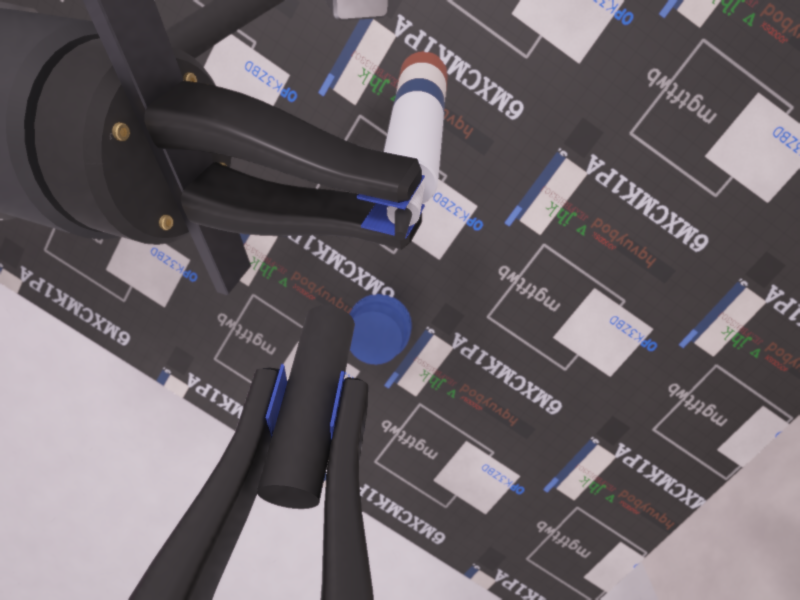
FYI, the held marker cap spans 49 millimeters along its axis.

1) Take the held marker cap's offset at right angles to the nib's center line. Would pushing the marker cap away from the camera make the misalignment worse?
Yes
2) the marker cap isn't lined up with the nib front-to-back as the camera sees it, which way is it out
back, away from the camera
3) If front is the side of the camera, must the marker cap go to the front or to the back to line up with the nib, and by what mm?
To the front, 20 mm.
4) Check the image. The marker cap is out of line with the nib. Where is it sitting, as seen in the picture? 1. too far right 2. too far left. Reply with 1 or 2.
2
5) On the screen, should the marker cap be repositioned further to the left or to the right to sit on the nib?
It should be repositioned further to the right.
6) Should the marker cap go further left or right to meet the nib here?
right
